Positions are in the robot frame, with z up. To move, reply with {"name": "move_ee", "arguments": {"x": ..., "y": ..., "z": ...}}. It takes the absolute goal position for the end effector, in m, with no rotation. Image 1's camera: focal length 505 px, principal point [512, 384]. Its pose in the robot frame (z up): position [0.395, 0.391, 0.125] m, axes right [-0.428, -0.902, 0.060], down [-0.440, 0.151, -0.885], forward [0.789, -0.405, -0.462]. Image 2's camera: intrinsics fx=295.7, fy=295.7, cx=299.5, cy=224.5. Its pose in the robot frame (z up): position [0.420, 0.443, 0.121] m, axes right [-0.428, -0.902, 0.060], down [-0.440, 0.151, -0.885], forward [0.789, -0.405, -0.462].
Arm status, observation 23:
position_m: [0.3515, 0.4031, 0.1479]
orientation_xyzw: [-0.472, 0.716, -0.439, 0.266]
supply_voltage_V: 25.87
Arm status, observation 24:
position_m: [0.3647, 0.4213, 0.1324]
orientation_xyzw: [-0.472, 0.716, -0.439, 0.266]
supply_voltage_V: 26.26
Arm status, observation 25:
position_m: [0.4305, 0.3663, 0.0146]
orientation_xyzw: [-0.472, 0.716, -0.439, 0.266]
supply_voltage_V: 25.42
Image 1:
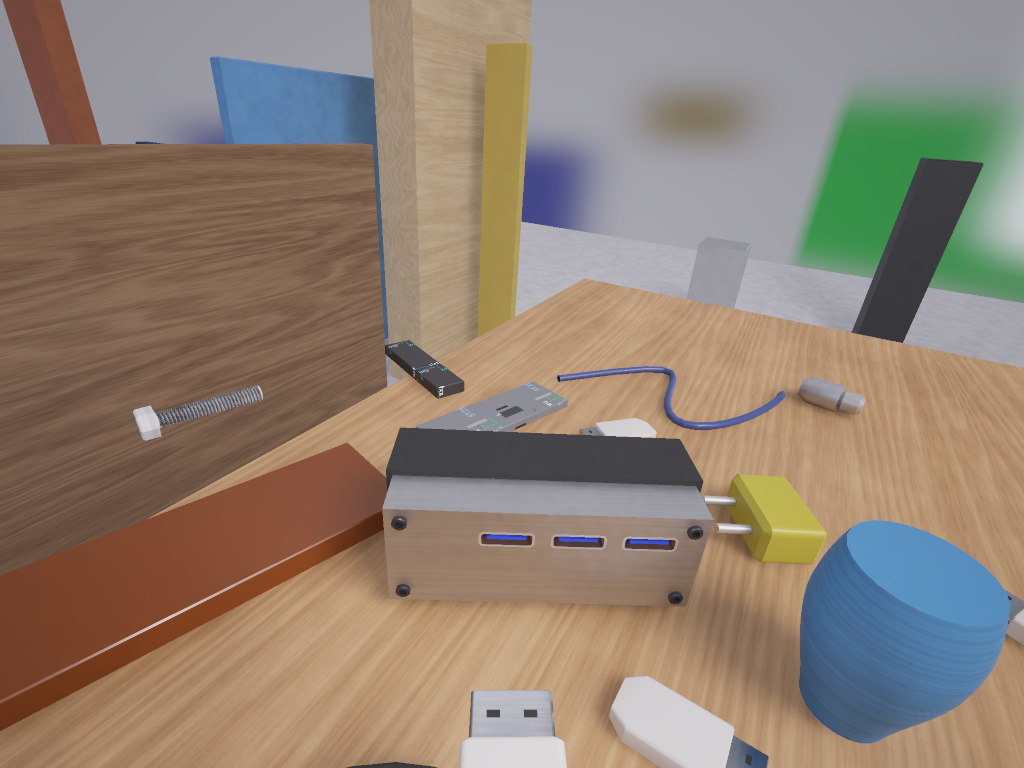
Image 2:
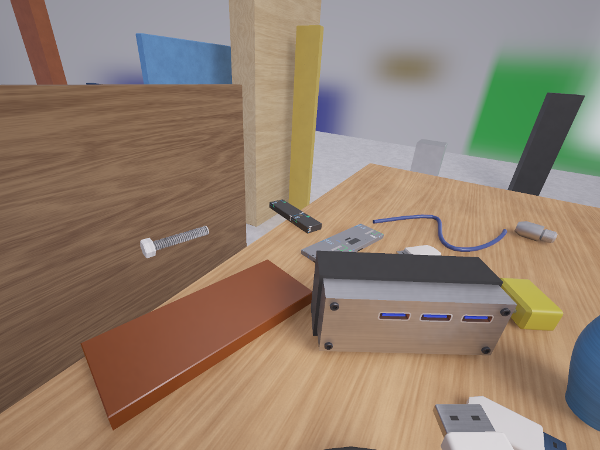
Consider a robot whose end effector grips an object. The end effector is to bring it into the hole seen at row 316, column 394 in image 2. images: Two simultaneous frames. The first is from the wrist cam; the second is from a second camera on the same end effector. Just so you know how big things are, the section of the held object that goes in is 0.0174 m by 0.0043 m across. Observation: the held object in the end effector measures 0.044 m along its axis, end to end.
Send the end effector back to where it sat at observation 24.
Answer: {"name": "move_ee", "arguments": {"x": 0.3647, "y": 0.4213, "z": 0.1324}}
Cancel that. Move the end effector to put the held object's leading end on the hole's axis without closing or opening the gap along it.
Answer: {"name": "move_ee", "arguments": {"x": 0.4303, "y": 0.3658, "z": -0.0047}}
